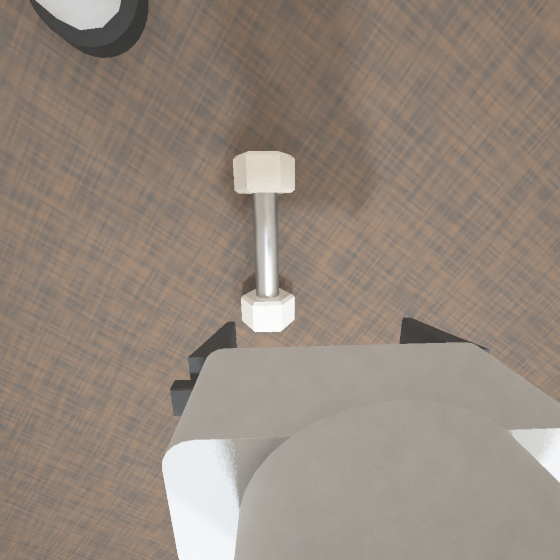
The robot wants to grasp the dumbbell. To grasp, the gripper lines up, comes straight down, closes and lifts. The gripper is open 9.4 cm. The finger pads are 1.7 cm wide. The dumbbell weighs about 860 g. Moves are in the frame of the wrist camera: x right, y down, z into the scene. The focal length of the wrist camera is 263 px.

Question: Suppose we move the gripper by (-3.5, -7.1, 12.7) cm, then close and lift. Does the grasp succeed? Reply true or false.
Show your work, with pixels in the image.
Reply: Open fingertips: (222, 241) and (312, 239)
Their height above the table: 0.6 cm
Way in: clear.
The fingers overlap it by 3.0 cm from their tips.
Width at the pads: 2.3 cm
Once gripped, the pads press on it head-on.
Weight: about 860 g
Center of mass: (266, 246), 0.3 cm horizontally from the middle of where it's gripped
The pads can hold that.
Answer: true

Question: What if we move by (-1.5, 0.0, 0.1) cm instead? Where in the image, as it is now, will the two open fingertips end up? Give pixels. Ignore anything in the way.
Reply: (210, 334) and (374, 330)

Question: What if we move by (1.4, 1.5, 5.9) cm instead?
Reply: (266, 338) and (385, 335)

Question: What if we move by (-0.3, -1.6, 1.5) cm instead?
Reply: (235, 304) and (385, 300)

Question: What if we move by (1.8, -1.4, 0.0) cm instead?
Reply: (267, 310) and (431, 306)

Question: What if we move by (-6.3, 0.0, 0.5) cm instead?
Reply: (129, 332) and (290, 328)

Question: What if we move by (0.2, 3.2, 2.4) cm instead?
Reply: (245, 375) and (387, 371)

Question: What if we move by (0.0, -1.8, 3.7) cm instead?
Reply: (244, 298) and (377, 295)

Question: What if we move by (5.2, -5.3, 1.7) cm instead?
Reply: (322, 244) and (470, 241)
